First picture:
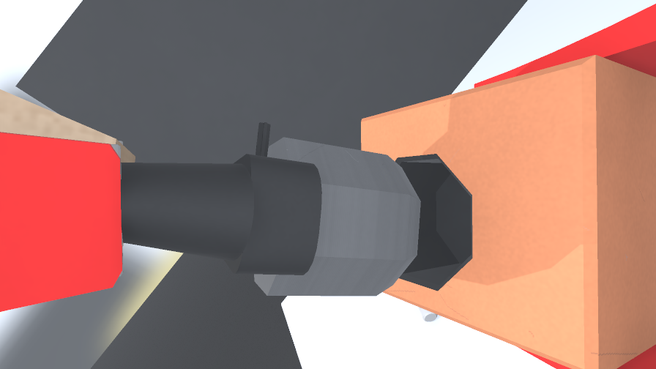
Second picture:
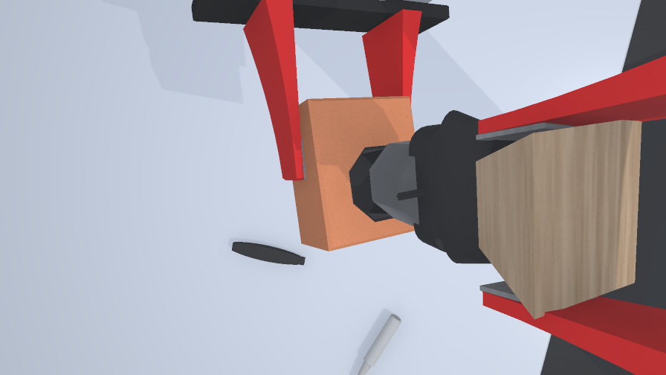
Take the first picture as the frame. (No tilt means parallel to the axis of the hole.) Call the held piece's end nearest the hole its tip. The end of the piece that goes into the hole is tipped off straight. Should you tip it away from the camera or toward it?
away
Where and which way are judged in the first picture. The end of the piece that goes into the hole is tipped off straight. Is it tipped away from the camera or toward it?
toward
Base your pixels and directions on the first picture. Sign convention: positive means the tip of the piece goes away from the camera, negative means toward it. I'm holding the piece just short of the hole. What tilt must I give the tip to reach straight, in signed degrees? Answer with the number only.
8
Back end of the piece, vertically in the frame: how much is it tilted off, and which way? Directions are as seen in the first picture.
8°, up
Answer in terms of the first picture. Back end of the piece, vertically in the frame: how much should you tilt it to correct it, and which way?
8°, down
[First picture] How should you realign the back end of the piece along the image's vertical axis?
Tilt it down
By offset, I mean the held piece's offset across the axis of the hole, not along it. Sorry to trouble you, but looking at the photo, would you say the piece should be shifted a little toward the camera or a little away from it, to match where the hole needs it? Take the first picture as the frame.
away
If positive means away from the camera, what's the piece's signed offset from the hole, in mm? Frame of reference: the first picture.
-1.2 mm
